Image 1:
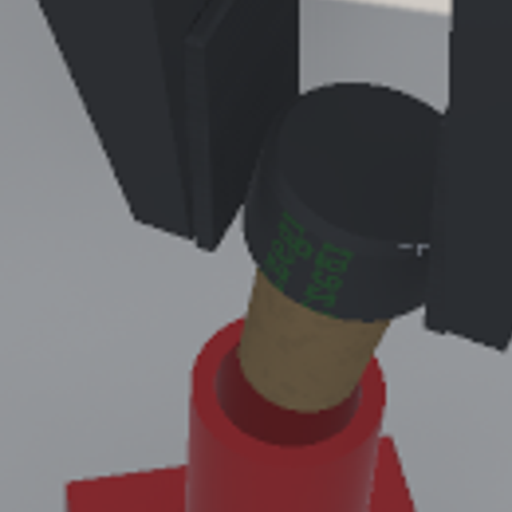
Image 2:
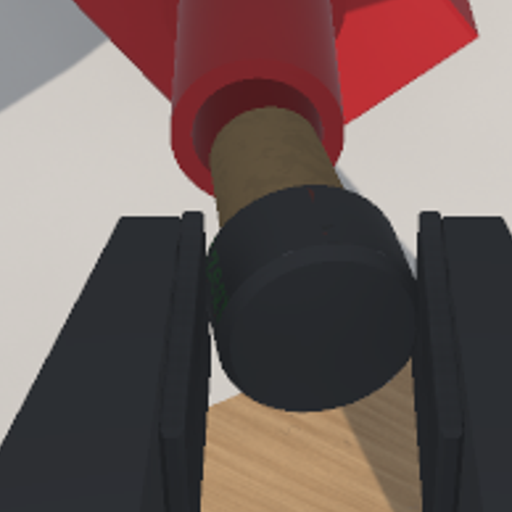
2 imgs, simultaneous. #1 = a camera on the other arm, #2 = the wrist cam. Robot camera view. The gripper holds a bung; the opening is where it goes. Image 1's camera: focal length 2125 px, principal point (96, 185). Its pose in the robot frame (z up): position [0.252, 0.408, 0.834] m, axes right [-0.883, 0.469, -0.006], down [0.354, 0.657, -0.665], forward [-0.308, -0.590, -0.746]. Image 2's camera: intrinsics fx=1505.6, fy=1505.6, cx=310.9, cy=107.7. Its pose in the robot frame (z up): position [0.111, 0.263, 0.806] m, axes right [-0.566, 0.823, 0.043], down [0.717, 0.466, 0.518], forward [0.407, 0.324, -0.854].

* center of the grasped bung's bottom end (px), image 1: (299, 358)
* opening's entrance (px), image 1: (288, 386)
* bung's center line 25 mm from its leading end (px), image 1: (362, 195)
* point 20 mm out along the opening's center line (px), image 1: (302, 249)
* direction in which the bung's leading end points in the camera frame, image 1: [-0.13, 0.61, 0.78]
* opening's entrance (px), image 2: (257, 135)
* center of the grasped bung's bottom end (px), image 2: (265, 155)
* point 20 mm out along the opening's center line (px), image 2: (260, 248)
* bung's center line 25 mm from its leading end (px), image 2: (313, 304)
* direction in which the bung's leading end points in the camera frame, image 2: [-0.20, -0.50, 0.84]
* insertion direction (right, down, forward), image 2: [-0.04, -0.52, 0.85]
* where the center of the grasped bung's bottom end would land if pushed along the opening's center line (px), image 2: (264, 132)
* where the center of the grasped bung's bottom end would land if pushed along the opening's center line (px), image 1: (296, 387)

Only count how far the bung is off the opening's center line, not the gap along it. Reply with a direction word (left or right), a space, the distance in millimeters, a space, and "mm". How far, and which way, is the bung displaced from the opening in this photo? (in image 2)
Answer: right 0.7 mm

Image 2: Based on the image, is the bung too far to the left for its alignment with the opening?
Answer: No

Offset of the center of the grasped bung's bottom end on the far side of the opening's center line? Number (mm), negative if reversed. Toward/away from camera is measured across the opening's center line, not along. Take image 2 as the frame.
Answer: -0.3

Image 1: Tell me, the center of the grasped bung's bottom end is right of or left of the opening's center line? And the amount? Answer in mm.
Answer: right, 0.8 mm

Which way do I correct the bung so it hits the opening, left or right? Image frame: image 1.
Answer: left
